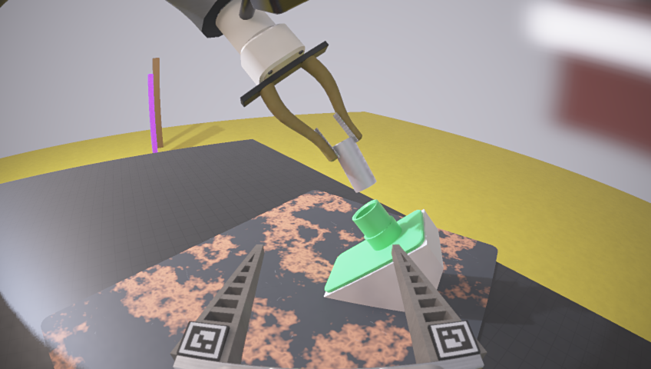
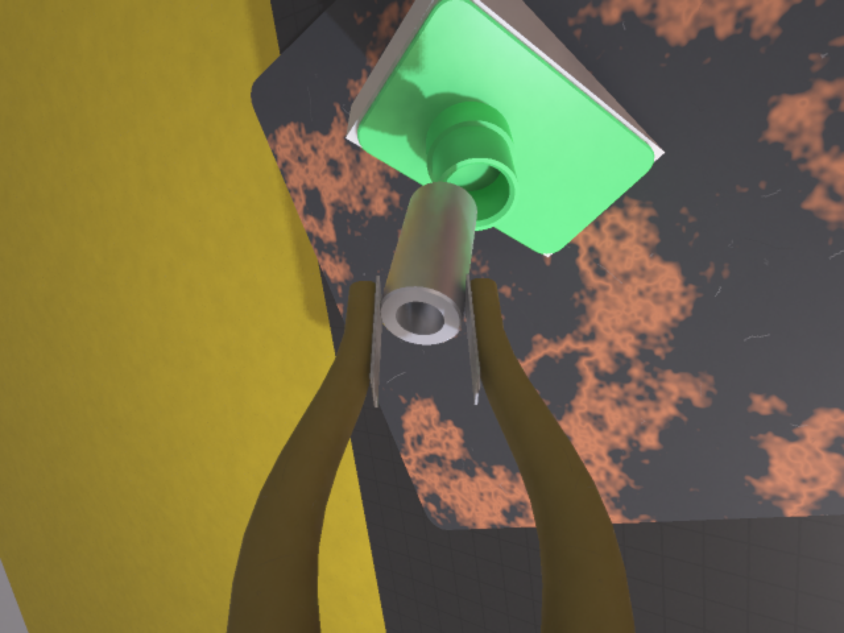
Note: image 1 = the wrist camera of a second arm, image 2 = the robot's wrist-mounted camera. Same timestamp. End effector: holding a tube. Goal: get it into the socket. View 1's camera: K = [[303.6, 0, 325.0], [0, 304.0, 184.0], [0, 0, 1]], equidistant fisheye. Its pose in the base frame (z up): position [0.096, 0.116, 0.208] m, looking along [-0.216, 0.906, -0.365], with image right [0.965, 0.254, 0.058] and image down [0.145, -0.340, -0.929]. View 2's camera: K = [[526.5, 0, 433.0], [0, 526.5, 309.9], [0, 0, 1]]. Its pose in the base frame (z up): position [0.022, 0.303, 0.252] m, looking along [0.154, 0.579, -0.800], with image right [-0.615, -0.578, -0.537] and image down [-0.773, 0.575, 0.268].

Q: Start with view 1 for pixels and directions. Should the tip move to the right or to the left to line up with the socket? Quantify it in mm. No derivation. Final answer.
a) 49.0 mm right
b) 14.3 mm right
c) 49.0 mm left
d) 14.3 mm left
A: d
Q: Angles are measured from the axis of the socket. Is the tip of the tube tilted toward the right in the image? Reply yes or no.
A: no
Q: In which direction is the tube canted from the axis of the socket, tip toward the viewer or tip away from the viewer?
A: Toward
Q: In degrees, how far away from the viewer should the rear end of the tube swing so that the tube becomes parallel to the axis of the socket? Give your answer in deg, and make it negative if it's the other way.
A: -3
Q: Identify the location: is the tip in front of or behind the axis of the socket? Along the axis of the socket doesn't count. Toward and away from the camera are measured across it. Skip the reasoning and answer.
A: In front
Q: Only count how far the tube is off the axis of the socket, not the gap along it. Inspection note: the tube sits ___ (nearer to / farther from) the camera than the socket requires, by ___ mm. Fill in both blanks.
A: Nearer to, 3.0 mm
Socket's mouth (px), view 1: [365, 209]
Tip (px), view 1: [366, 186]
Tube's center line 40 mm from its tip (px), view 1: [345, 149]
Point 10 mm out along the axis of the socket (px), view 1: [358, 201]
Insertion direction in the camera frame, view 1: [0.62, 0.78, 0.12]
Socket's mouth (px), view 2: [476, 196]
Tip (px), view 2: [442, 211]
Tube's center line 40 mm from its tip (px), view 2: [424, 297]
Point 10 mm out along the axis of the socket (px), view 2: [479, 213]
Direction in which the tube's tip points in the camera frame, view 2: [0.14, -0.72, 0.68]
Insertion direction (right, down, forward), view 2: [-0.03, -0.72, 0.69]
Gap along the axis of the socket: 17.9 mm
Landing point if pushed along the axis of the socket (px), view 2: [440, 180]
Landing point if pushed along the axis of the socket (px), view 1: [377, 201]
